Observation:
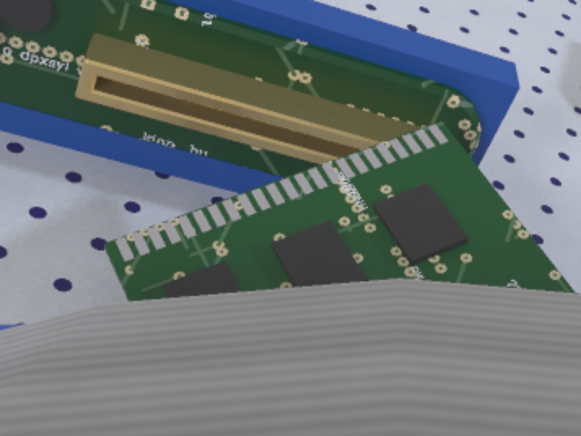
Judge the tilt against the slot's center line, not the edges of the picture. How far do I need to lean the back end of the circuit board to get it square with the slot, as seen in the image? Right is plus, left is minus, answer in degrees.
-27.9°
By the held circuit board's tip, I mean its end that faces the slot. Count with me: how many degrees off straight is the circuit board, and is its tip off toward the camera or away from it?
5.9 degrees, toward the camera.
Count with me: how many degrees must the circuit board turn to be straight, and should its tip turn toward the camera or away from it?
5.9 degrees, away from the camera.
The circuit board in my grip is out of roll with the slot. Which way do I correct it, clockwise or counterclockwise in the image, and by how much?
Clockwise, by 21.2°.
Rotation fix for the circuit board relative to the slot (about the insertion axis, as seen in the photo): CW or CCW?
CW
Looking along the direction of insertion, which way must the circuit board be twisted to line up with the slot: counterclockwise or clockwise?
clockwise
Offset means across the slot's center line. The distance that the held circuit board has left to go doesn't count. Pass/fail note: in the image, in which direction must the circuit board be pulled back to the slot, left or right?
Left
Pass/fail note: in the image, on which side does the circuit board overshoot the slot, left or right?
Right
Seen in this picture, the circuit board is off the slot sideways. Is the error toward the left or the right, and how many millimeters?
Toward the right, 2.5 mm
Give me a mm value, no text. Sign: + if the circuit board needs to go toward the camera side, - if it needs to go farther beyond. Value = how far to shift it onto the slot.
-1.7
